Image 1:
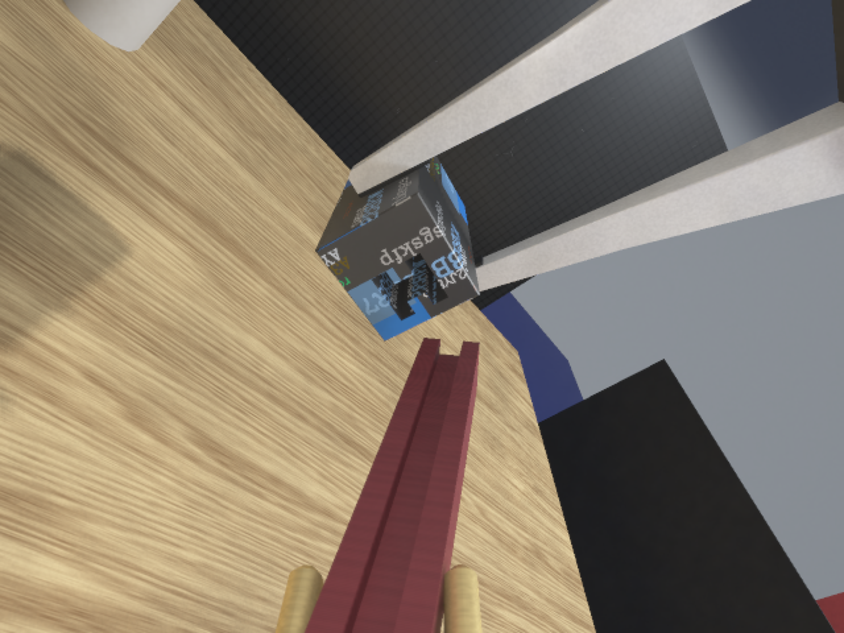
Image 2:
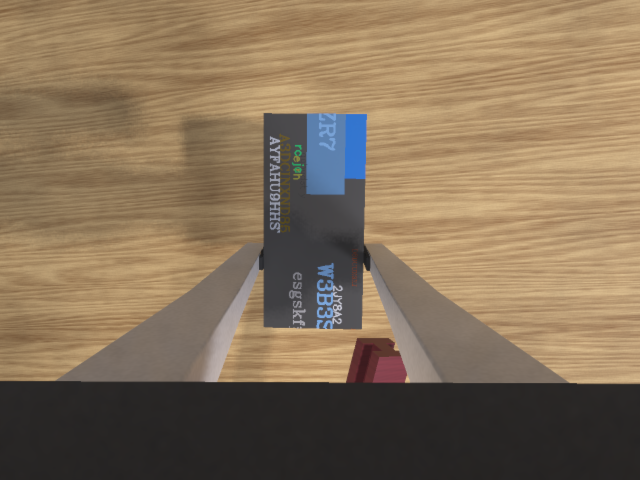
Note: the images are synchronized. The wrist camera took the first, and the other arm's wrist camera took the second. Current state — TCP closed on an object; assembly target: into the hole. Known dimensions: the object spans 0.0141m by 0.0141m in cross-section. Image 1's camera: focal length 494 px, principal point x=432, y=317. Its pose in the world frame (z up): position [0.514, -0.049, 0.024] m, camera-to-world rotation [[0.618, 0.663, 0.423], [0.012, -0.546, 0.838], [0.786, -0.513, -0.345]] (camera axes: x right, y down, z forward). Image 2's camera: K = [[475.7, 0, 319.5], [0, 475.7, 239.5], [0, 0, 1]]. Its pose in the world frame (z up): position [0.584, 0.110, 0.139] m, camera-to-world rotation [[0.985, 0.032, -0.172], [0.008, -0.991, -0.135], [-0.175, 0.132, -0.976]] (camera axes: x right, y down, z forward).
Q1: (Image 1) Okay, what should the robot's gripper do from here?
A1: Swing the object's back end 10° right and 8° to the far side, pivoting on its tip. Twist it 30° counterclockwise, as seen from its back end. Move the object 10.3 mm left and 16.7 mm to the near side. Then push it straight in.

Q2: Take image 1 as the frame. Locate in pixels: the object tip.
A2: x=450, y=364

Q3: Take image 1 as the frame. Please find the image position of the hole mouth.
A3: x=410, y=288

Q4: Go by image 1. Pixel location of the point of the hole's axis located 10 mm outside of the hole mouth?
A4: x=408, y=308

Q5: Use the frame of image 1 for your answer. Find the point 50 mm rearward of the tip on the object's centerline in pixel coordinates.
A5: x=411, y=512

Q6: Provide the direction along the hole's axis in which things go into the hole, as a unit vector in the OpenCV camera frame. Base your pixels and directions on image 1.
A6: [-0.01, -0.53, 0.85]

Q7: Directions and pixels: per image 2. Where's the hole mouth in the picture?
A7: x=328, y=316

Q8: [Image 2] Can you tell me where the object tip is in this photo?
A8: x=384, y=346

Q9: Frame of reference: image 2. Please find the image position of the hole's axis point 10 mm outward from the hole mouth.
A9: x=328, y=344

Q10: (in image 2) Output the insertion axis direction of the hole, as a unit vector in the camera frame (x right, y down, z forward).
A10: [0.01, -0.99, -0.11]

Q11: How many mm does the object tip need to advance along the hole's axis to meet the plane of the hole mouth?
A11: 10.2 mm

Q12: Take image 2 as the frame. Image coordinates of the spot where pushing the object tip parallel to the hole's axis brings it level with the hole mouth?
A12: x=385, y=318

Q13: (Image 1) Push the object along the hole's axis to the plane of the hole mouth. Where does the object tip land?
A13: x=449, y=341
